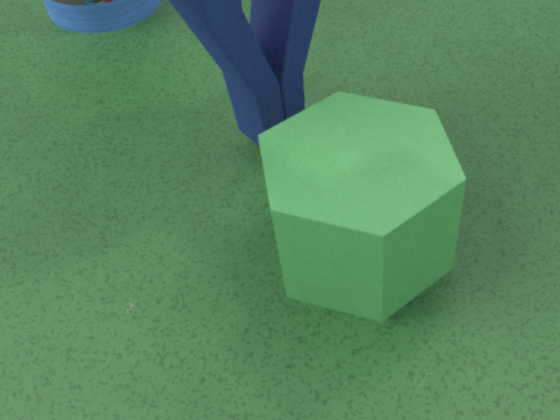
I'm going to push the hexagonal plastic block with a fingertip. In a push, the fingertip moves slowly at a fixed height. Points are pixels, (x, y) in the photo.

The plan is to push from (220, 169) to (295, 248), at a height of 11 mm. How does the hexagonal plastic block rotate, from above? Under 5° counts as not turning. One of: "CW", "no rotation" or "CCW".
CCW
